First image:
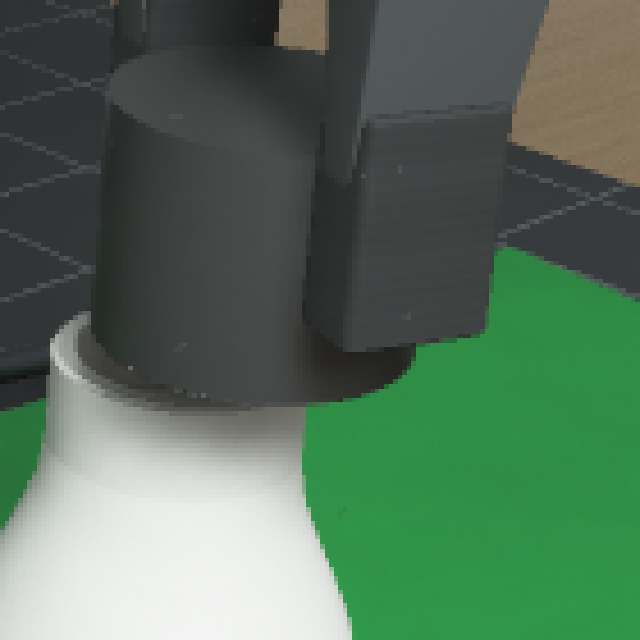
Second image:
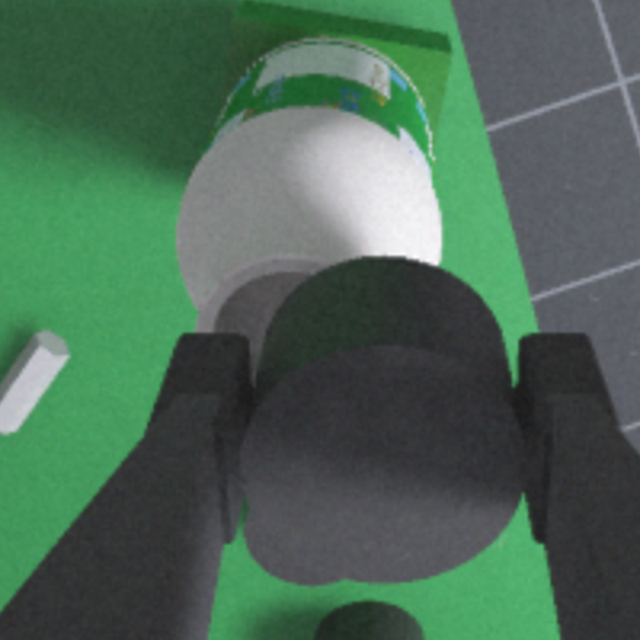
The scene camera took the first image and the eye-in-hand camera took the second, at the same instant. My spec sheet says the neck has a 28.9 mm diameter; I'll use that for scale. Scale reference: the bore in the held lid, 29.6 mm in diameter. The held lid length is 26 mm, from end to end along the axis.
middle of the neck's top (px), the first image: (181, 350)
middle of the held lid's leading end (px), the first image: (252, 334)
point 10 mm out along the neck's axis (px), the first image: (188, 267)
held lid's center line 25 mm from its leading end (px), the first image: (274, 110)
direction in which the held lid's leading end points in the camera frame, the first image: [-0.07, 0.95, 0.31]
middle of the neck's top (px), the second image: (291, 345)
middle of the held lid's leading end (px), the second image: (384, 367)
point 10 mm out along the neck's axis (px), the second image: (286, 378)
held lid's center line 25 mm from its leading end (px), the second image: (384, 466)
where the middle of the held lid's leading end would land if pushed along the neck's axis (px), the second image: (384, 342)
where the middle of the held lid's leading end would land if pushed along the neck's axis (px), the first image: (245, 402)
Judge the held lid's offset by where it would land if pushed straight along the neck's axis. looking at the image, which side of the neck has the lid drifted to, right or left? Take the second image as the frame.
right
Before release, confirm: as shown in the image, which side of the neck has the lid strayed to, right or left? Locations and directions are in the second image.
Right
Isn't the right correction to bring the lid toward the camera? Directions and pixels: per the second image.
No
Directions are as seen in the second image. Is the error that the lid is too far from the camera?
No
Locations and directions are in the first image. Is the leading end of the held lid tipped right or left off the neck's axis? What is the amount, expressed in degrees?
0°
